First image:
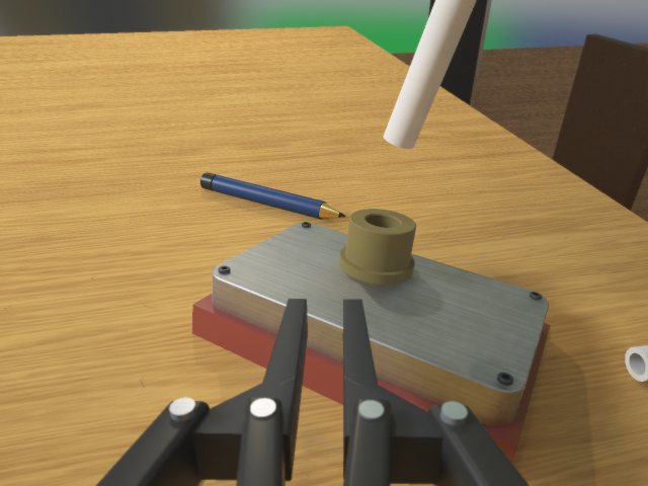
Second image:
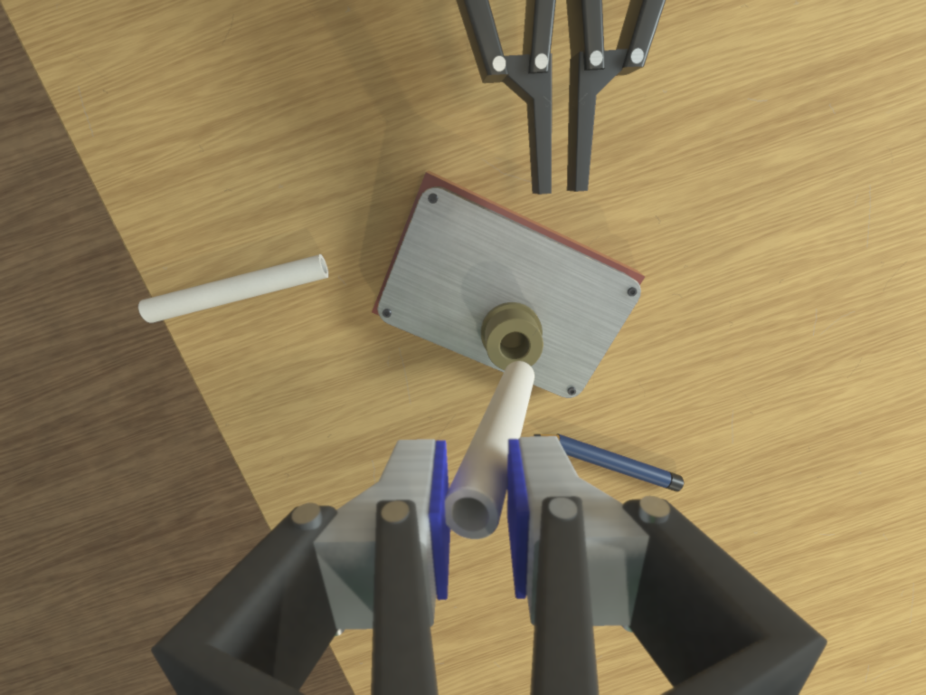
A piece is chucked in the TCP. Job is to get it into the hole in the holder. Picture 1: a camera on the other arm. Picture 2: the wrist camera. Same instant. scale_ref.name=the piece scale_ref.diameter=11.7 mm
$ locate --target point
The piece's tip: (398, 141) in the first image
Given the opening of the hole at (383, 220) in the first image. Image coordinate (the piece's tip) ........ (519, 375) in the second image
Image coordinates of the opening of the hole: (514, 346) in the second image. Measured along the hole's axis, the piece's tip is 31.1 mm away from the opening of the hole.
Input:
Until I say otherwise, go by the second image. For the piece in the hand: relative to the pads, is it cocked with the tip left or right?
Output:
Right
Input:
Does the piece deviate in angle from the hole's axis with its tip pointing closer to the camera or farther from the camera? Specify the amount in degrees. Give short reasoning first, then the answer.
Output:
Tip at (519, 375)
50 mm back along its center line: (500, 428)
If it were straight, that would be at (537, 451)
The difference has a component of 26.9 px closer to the camera
At about 3.0 px/mm, that's 26.9 / 3.0 = 9.0 mm
Its rear end leans asin(9.0 / 50) = 10° that way, so its tip points farther from the camera
Final answer: Farther, 10 degrees
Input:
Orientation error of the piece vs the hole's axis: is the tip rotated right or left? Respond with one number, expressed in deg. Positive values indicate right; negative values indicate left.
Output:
10
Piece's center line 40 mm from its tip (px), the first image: (444, 28)
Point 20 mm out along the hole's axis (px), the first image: (390, 170)
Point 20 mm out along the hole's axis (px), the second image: (519, 364)
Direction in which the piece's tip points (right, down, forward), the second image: [0.23, -0.24, 0.94]
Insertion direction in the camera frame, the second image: [0.01, -0.37, 0.93]
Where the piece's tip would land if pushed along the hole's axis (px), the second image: (511, 346)
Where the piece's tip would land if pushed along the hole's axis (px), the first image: (386, 220)
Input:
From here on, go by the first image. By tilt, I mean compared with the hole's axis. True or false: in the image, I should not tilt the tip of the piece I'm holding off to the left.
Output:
True
